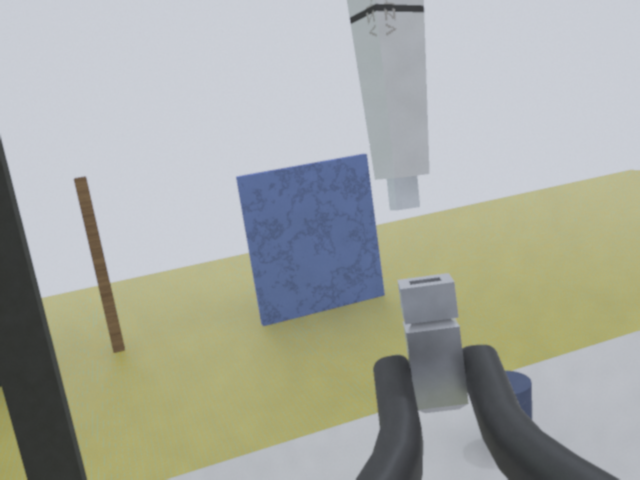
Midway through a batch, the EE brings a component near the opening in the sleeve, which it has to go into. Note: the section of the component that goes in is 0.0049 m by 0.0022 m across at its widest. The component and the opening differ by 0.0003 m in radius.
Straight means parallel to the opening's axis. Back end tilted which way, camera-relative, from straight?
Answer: Away from the camera.

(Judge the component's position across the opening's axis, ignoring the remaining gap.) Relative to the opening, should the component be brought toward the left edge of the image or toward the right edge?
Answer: It should be brought toward the right edge.

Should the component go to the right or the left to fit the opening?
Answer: It should go to the right.

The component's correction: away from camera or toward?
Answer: Away from the camera.

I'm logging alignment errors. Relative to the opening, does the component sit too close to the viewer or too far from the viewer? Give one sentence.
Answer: It sits too close to the viewer.

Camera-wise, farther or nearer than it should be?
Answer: Nearer

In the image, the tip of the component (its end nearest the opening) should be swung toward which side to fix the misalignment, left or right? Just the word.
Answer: right

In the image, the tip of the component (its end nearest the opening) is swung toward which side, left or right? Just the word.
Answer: left
